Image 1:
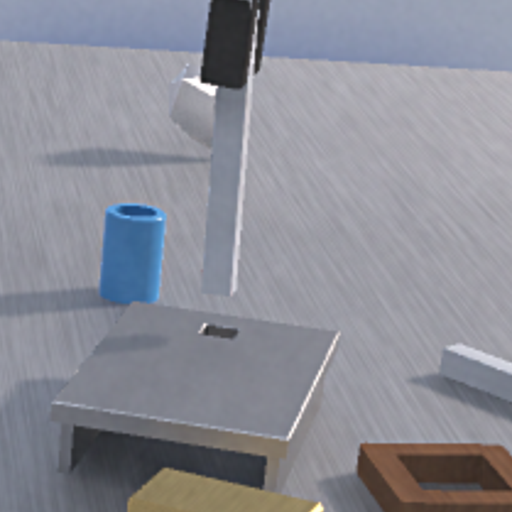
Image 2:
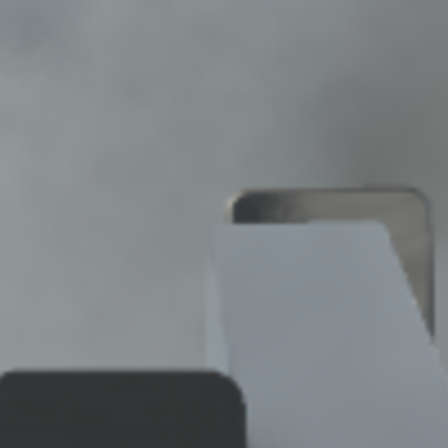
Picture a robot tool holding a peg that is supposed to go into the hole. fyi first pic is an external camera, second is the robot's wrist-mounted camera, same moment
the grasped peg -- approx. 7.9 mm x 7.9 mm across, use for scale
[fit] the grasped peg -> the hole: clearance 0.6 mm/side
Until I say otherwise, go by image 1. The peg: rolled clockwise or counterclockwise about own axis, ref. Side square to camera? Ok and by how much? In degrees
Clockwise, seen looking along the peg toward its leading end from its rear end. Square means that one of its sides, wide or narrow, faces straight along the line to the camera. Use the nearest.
Hard to tell from this view: somewhere between 43 deg clockwise and 5 deg clockwise. A closer look or another angle would help.
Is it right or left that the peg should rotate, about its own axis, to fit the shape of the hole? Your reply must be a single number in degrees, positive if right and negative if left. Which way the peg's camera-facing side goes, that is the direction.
+1
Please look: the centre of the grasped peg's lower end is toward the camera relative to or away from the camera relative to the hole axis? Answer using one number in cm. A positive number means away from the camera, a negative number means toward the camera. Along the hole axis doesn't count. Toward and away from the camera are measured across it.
-0.1
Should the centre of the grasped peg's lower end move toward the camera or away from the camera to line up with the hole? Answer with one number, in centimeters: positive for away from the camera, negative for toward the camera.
+0.1
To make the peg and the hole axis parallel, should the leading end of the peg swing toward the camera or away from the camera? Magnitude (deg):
Away, 4 deg
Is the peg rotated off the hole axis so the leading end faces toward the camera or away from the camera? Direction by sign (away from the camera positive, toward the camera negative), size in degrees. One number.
-4
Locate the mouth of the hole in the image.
(219, 331)
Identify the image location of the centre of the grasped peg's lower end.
(218, 291)
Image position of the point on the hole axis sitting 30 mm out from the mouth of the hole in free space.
(231, 220)
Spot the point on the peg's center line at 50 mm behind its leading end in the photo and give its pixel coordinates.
(233, 96)
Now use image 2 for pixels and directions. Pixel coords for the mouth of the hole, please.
(329, 290)
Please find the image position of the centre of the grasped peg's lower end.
(296, 312)
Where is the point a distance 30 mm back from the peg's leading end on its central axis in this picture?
(328, 433)
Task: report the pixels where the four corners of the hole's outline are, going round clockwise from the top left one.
(229, 194), (427, 192), (428, 385), (233, 387)
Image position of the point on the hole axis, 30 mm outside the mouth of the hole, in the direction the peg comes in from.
(322, 430)
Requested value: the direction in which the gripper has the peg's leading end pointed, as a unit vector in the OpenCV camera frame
[-0.06, -0.15, 0.99]
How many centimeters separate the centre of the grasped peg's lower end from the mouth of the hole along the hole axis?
1.1 cm
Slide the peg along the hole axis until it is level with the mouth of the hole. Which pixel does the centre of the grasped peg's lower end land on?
(300, 265)
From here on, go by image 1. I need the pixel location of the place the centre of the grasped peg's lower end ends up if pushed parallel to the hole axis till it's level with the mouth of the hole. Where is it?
(214, 332)
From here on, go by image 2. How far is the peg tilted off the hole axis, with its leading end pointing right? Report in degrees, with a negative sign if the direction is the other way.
-3
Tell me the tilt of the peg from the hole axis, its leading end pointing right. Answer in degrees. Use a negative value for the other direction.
-3
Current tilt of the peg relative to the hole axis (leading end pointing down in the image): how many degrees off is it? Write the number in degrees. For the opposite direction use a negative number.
+2
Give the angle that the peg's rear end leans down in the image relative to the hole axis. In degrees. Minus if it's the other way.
-2
